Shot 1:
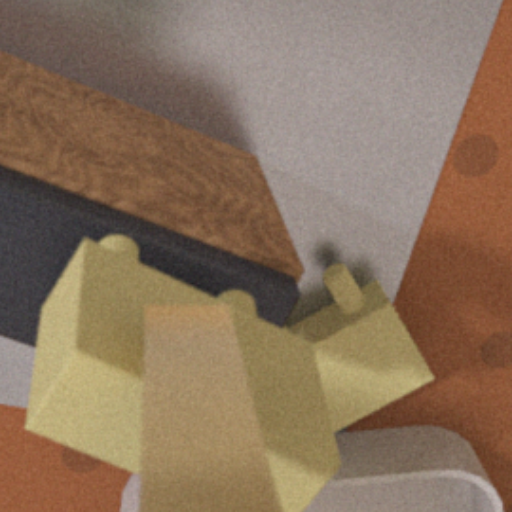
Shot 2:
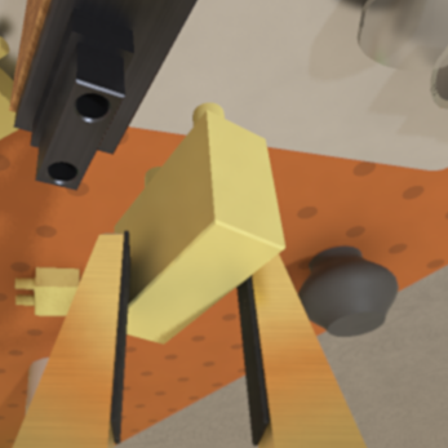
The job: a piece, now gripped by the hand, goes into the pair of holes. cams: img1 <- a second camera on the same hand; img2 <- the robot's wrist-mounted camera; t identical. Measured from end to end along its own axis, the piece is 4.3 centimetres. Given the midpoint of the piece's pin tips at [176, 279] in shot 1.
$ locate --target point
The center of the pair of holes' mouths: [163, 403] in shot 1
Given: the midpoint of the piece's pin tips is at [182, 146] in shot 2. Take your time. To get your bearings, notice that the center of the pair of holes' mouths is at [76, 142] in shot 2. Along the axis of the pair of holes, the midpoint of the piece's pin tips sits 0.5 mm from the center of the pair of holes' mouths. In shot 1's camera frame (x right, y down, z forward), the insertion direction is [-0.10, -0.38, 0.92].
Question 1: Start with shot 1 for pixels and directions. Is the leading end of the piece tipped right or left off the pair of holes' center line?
Right
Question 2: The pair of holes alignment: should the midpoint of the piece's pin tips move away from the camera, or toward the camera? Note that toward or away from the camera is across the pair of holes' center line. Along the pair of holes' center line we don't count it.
Away
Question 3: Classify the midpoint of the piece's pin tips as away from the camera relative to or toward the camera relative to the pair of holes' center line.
Toward
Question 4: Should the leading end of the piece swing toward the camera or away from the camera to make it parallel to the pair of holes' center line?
Away
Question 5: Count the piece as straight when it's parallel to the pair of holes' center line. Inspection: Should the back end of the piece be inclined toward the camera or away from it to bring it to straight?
The back end should be inclined 4° toward the camera.
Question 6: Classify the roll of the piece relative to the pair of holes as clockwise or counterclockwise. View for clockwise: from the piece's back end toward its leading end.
Clockwise
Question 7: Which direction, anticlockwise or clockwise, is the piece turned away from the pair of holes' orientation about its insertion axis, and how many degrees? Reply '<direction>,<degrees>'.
clockwise,5
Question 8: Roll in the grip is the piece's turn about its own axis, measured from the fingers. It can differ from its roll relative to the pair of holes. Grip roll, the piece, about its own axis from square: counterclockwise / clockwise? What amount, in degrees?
Clockwise, 29 deg
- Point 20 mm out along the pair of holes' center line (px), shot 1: [172, 474]
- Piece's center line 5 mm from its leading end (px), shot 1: [177, 295]
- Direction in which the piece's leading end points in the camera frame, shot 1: [-0.05, -0.46, 0.89]
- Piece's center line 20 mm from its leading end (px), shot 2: [183, 206]
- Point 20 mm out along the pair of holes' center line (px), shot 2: [73, 207]
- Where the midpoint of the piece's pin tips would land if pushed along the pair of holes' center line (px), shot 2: [181, 144]
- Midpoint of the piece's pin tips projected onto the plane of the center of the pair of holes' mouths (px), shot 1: [176, 277]
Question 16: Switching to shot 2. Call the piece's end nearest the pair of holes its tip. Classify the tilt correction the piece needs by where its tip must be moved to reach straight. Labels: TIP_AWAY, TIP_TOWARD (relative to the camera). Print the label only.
TIP_TOWARD
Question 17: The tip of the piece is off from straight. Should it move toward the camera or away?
toward
